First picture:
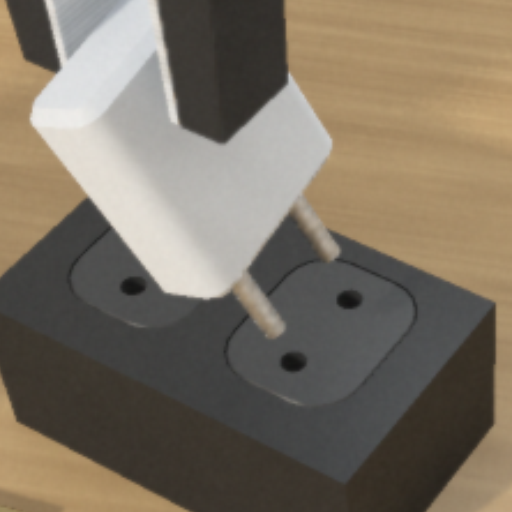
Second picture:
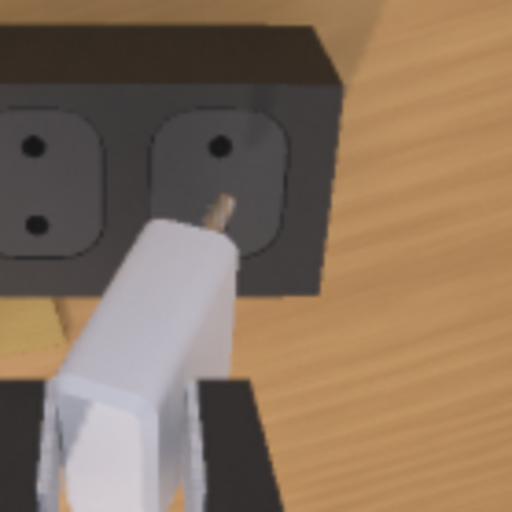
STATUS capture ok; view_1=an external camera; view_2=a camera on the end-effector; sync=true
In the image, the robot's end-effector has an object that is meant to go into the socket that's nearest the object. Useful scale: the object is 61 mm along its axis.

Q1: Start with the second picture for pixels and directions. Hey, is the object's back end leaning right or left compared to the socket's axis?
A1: Left
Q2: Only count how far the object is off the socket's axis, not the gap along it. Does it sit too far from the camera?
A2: Yes.
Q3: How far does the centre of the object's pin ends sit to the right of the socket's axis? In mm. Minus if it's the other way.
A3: -0.7
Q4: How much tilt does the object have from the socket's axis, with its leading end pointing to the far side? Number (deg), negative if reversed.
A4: -5.2
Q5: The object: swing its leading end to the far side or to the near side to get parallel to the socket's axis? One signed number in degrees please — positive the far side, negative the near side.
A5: 5.2
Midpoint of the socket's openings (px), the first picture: (321, 330)
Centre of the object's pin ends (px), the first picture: (304, 293)
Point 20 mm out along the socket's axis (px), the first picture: (313, 255)
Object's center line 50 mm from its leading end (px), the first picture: (157, 86)
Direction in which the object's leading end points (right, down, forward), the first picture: [0.42, 0.60, 0.68]
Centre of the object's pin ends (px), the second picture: (223, 237)
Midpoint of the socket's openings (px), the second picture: (218, 187)
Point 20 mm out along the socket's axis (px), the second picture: (226, 236)
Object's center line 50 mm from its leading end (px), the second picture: (129, 420)
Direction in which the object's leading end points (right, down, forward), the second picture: [0.38, -0.61, 0.69]
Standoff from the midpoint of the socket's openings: 13.7 mm
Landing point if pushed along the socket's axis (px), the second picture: (217, 203)
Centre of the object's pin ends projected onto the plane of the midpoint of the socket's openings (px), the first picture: (310, 343)
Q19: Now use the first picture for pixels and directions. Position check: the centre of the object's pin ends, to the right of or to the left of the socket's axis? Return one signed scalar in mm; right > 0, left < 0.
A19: -2.5
